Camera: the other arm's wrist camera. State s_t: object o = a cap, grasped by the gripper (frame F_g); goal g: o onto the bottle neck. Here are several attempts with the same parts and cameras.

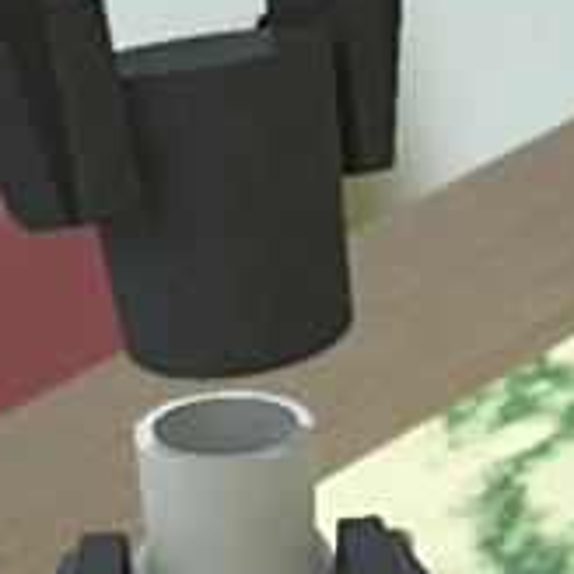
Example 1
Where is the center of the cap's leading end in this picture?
(239, 331)
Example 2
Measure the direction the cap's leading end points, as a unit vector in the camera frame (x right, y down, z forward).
[0.13, 0.82, 0.56]

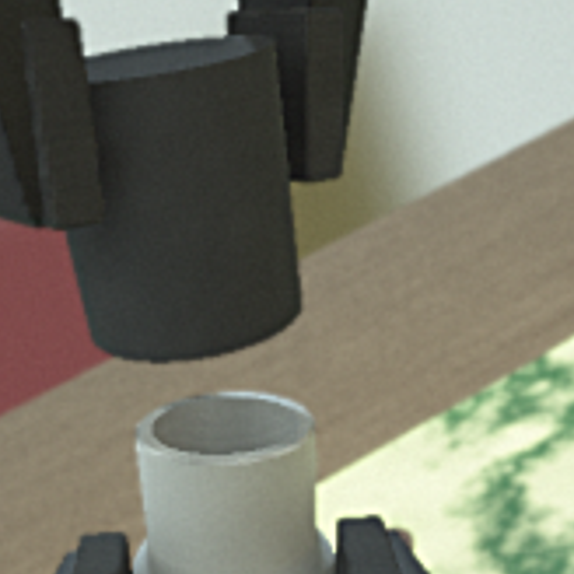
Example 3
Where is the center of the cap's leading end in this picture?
(197, 318)
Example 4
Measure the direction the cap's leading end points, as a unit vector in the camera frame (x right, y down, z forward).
[0.12, 0.82, 0.56]
